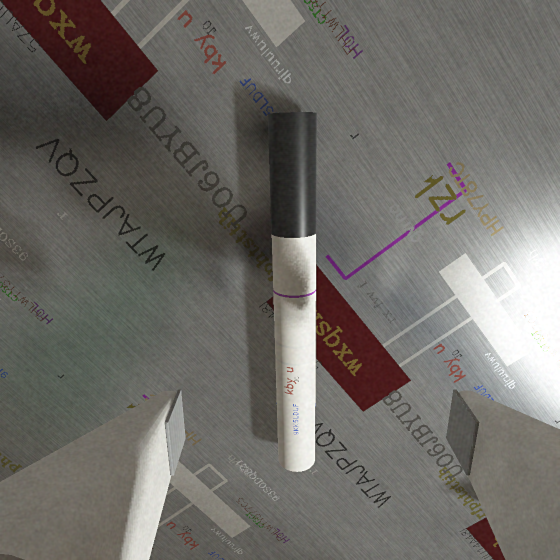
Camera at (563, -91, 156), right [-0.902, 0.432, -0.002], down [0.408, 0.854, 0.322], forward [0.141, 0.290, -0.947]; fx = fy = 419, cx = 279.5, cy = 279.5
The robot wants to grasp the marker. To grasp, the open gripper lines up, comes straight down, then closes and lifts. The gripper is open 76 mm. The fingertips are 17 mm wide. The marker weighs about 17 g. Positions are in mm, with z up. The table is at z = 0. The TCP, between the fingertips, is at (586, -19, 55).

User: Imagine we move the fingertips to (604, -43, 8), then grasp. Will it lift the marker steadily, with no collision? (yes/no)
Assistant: yes

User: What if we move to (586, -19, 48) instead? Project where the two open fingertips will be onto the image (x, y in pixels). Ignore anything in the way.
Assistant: (188, 398) and (439, 397)

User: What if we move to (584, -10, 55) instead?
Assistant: (204, 434) and (465, 434)

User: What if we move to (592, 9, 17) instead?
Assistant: (226, 412) and (420, 411)

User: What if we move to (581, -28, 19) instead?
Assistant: (203, 327) and (414, 327)
